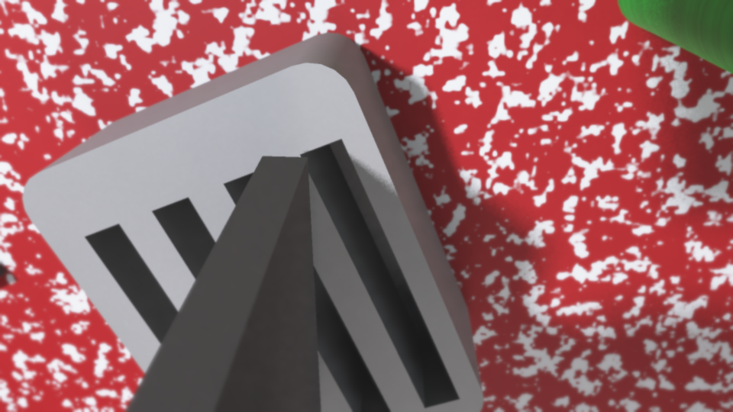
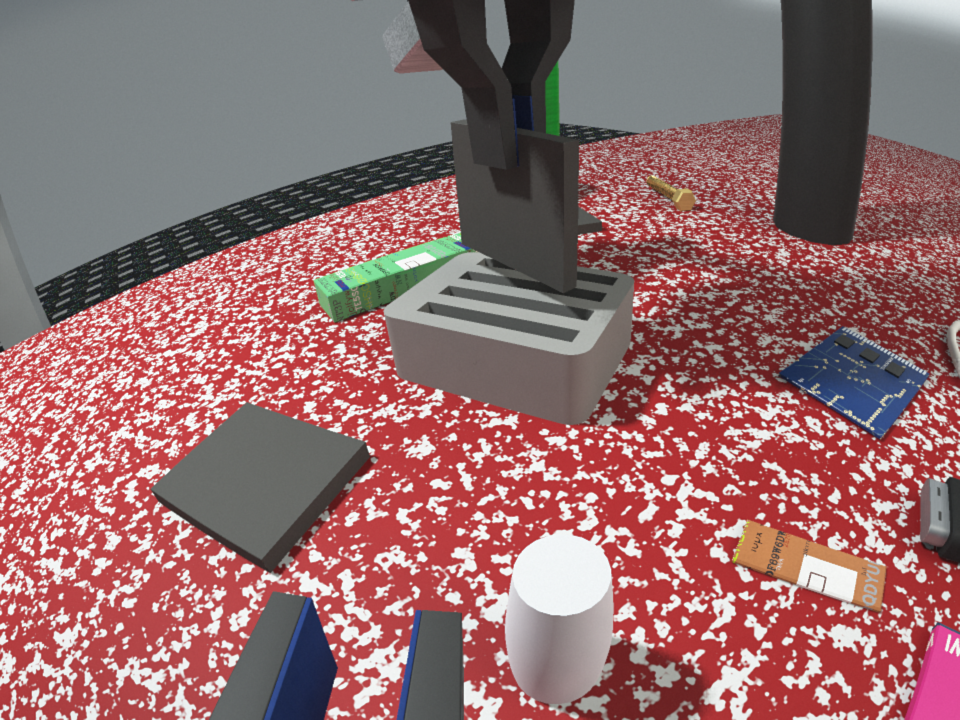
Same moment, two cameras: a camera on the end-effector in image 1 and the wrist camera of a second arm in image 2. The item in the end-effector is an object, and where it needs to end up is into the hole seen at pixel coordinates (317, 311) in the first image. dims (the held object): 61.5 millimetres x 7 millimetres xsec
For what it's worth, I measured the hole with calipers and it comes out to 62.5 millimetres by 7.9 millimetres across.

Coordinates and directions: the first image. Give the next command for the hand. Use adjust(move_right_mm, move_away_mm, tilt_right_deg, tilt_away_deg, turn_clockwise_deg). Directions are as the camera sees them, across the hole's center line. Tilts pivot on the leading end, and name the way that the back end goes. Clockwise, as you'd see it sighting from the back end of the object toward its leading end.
adjust(3.6, 5.3, 0, -3, -23)
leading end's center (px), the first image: (296, 312)
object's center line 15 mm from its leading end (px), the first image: (280, 375)
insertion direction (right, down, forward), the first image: [0.05, -0.44, 0.89]
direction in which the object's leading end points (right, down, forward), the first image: [0.06, -0.49, 0.87]
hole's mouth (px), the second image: (529, 285)
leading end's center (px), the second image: (513, 263)
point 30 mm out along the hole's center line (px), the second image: (525, 213)
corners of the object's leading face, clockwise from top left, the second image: (461, 244), (474, 239), (576, 287), (563, 293)
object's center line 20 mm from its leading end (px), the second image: (512, 216)
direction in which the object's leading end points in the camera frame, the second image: [0.07, 0.80, 0.59]
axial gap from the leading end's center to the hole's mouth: 8.4 mm
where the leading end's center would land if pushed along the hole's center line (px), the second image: (515, 282)
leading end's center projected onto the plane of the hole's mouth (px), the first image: (304, 286)
